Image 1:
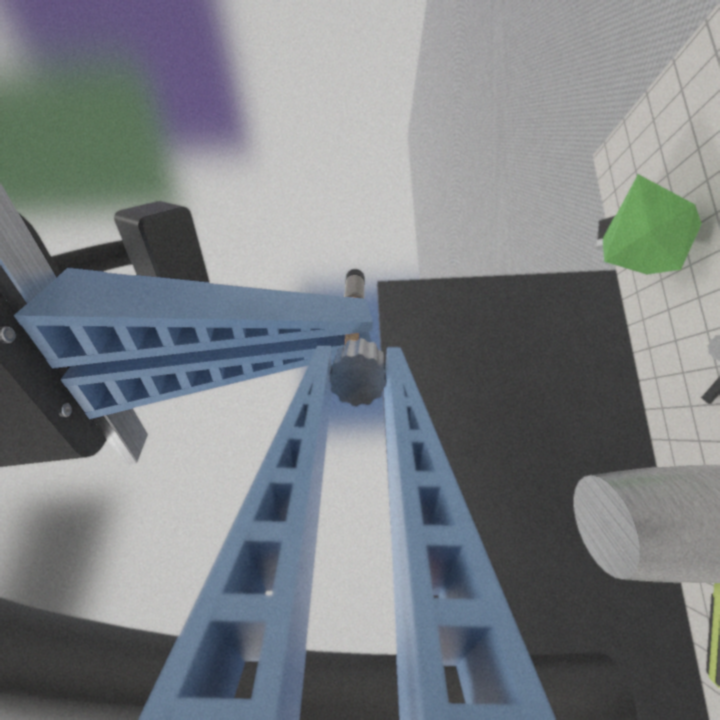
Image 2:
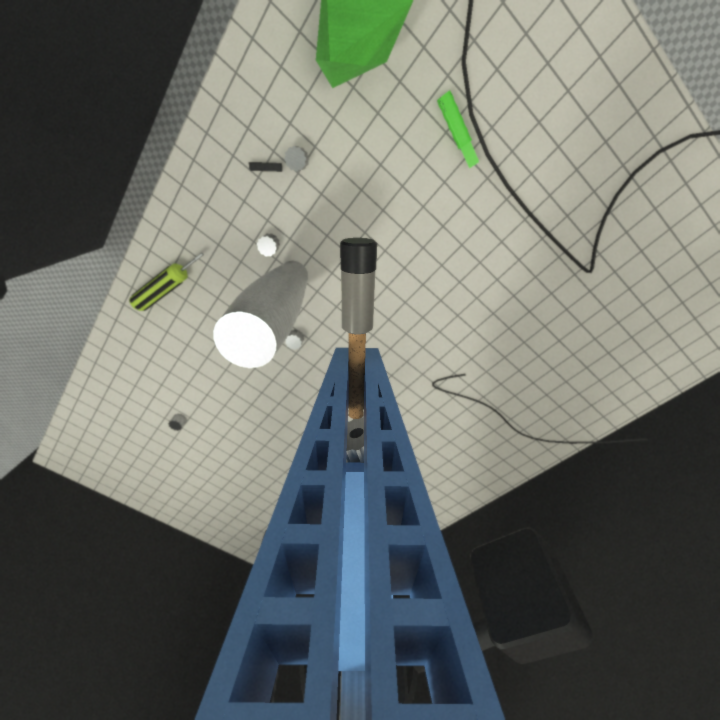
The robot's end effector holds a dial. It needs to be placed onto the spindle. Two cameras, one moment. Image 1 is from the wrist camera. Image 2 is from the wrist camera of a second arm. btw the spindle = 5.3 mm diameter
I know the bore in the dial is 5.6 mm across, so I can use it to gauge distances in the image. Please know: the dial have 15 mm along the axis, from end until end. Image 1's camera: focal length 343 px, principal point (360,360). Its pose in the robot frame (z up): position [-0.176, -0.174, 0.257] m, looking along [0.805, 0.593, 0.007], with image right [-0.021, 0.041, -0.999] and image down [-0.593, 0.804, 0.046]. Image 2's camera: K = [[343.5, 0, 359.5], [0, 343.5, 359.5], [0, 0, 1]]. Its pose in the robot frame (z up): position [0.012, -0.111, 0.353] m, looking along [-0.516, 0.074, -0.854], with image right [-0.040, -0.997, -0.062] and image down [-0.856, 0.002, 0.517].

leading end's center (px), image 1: (359,363)
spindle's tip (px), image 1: (351,344)
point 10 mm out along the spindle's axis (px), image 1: (350,361)
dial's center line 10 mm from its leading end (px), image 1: (358,375)
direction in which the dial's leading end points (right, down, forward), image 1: [0.05, -0.38, 0.93]
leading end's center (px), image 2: (356,433)
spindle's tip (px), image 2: (355,414)
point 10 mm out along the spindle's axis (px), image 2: (355,436)
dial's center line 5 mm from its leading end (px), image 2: (360,443)
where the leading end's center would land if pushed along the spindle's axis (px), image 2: (356,408)
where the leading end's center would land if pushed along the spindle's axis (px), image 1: (360,344)
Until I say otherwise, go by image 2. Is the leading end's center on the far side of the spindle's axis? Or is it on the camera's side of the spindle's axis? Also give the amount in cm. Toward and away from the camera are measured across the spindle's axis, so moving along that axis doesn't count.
far side, 0.3 cm
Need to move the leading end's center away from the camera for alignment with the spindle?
no
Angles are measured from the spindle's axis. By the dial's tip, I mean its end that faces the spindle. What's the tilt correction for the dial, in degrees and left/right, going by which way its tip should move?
17° right
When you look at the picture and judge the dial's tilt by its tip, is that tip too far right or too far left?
The tip is too far left.
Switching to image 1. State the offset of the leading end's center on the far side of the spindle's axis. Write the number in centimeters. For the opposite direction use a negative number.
0.0
